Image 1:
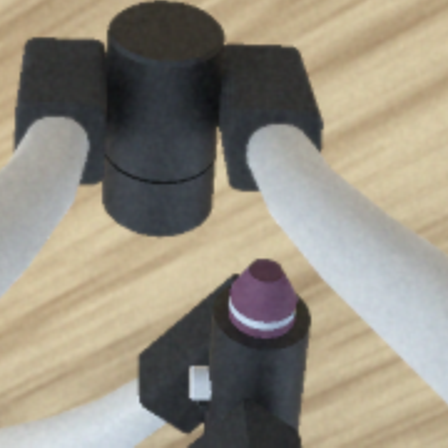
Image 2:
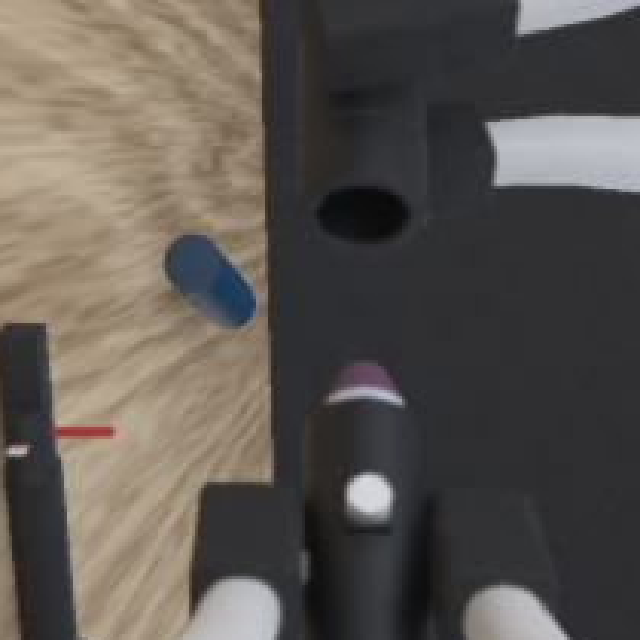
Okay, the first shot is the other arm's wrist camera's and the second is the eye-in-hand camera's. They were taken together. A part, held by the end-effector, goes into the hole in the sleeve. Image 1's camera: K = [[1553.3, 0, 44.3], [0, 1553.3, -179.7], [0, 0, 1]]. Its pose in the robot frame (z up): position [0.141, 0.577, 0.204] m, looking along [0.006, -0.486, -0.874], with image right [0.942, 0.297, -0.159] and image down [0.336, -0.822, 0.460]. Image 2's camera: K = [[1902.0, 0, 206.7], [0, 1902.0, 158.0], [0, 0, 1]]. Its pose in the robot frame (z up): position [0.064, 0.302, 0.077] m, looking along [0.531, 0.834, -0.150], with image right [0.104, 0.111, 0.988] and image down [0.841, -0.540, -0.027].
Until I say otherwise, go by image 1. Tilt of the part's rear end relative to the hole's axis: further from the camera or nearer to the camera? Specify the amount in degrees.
0°
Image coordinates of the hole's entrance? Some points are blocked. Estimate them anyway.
(157, 201)
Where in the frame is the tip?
(265, 270)
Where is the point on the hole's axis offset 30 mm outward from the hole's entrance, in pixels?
(146, 390)
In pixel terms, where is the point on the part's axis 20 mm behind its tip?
(254, 394)
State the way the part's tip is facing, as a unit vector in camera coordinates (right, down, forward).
[0.01, -0.90, -0.44]
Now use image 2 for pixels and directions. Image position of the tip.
(363, 372)
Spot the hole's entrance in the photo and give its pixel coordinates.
(361, 217)
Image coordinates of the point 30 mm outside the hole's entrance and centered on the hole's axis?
(365, 486)
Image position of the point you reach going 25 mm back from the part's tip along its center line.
(366, 601)
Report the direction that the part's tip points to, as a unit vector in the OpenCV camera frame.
[0.04, -0.76, 0.65]
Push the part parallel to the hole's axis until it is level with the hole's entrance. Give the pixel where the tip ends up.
(362, 298)
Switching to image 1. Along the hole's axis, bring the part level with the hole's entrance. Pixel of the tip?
(271, 209)
